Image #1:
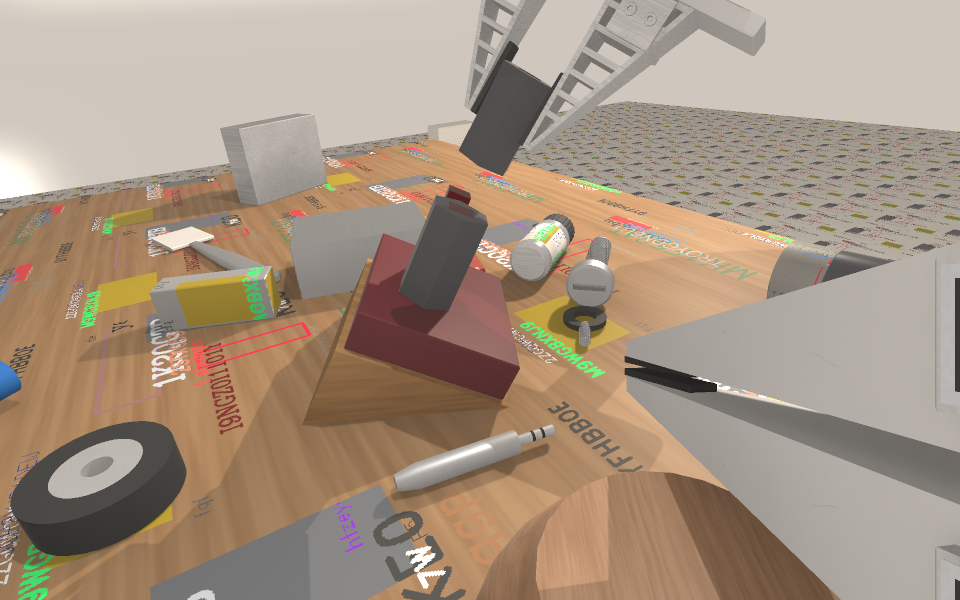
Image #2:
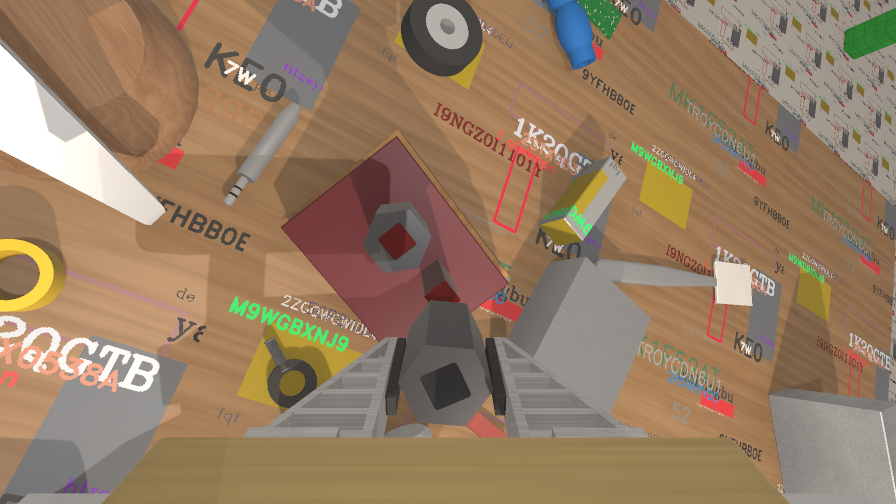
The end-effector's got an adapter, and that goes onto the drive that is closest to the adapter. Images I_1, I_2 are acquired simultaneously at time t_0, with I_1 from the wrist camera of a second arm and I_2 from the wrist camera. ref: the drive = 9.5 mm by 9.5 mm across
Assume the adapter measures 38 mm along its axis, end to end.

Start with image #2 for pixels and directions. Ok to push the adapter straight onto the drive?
Not yet. Tilt the adapter's rear end 5 degrees to the right, pivoting on its leading end. Turn it 13 degrees anticlockwise, as seen from its rear end. Shift the adapter 1.9 mm to the right and 6.9 mm toward the viewer. Then slide it straight on.

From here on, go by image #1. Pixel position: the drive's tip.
[460, 191]

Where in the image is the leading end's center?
[482, 161]

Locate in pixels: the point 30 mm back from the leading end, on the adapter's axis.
[519, 92]

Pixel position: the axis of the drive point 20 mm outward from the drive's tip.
[479, 145]

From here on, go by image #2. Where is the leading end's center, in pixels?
[445, 331]

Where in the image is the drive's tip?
[442, 298]

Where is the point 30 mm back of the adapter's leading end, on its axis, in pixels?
[445, 372]

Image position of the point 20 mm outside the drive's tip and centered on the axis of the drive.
[447, 316]

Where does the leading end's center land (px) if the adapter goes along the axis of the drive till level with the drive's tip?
[442, 317]

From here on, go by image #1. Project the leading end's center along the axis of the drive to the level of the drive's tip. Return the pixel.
[469, 192]
